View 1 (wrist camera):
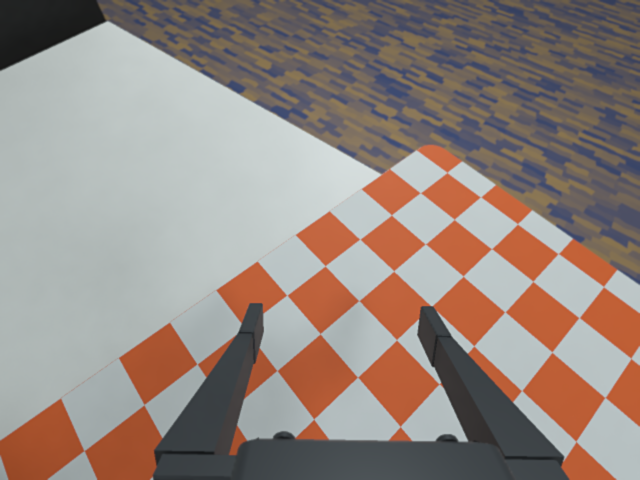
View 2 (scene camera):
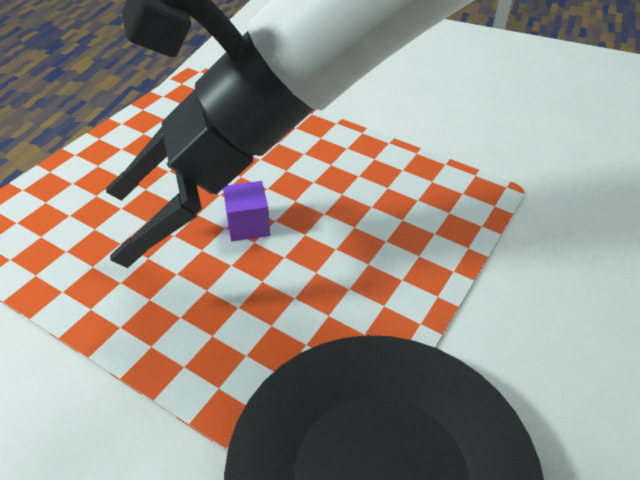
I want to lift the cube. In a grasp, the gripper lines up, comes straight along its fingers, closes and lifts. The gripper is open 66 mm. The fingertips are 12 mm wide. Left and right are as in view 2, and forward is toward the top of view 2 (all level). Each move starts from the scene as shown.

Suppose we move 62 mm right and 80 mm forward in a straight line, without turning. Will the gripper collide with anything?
No.

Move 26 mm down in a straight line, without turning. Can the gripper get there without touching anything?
Yes

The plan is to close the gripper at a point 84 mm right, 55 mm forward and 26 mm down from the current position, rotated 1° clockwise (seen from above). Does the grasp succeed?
Yes.
